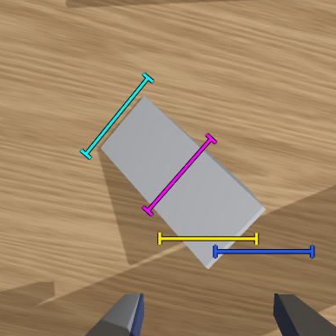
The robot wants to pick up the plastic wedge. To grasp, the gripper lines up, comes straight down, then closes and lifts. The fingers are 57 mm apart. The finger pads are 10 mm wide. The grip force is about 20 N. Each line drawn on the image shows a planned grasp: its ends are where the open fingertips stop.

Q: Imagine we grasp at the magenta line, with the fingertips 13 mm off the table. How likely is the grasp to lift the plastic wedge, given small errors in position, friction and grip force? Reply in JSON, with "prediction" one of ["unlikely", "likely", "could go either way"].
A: {"prediction": "likely"}
